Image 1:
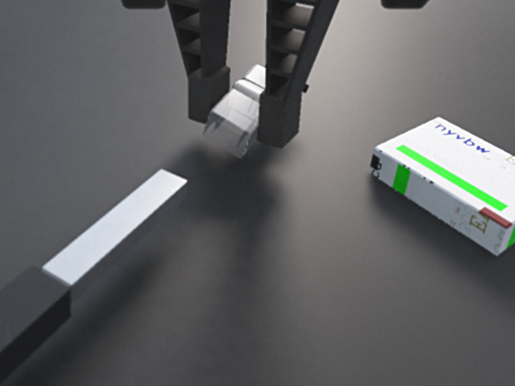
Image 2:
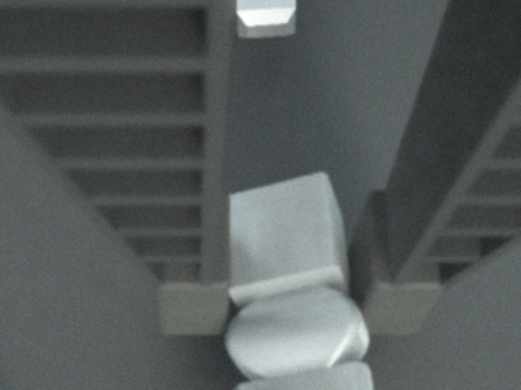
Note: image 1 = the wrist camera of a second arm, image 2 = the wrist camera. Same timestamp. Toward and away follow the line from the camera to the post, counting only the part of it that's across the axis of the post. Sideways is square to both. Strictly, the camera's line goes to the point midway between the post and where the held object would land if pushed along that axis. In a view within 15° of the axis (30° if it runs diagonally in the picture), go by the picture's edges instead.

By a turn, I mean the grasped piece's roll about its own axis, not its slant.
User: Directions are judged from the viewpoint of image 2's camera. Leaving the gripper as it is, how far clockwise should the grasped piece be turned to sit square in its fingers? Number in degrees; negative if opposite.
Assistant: 19

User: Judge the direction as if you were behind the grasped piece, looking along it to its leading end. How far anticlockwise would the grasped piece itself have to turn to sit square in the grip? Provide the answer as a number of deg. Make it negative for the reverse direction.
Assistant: -19

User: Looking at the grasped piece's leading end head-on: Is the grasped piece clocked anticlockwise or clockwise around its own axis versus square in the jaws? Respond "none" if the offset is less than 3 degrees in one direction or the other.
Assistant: clockwise
